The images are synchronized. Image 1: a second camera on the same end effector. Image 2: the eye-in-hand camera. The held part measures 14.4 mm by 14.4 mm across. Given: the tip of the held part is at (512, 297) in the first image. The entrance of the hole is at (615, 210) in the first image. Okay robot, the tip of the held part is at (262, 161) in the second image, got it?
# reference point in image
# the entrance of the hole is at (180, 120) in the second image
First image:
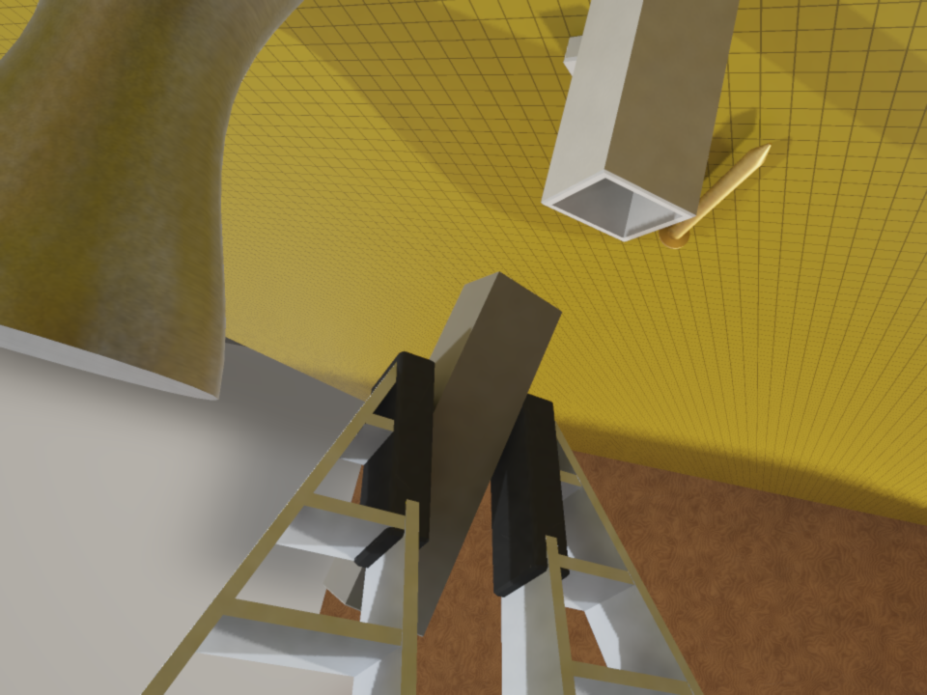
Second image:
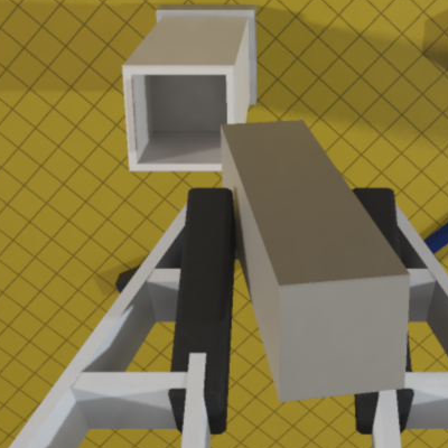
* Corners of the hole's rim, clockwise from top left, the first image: (551, 204), (605, 177), (683, 216), (623, 238)
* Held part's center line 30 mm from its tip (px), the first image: (446, 443)
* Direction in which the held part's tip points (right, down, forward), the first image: [0.41, -0.88, 0.26]
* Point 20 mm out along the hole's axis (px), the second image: (167, 152)
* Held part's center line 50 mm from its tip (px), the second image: (324, 295)
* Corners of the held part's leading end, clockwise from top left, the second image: (220, 123), (302, 119), (302, 196), (222, 201)
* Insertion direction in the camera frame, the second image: [0.00, -0.33, 0.94]
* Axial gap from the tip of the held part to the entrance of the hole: 25 mm
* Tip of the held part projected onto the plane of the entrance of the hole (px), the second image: (266, 119)
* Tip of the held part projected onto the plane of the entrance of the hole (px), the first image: (542, 176)
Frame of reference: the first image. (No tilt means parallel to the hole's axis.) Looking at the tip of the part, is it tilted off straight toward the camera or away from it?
Away
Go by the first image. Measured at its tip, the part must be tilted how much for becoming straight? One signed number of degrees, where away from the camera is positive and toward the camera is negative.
-5°
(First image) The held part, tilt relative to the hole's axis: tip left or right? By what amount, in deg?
Right, 9°
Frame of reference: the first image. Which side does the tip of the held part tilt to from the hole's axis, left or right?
Right
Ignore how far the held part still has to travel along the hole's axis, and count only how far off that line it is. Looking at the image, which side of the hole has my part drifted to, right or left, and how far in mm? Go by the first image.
Left, 15 mm
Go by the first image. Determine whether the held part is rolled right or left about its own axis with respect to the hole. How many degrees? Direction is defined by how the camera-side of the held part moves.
0°
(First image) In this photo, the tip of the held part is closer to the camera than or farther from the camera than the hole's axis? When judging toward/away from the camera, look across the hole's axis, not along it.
Closer
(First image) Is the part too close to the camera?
Yes.
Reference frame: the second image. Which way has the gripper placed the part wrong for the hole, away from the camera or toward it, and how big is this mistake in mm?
Toward the camera, 5 mm.
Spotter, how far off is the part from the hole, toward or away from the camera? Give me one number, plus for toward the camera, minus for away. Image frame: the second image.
+5 mm
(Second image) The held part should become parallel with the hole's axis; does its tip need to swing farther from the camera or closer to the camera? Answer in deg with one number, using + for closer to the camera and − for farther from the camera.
3
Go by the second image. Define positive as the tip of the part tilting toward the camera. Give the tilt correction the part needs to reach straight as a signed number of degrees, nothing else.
3
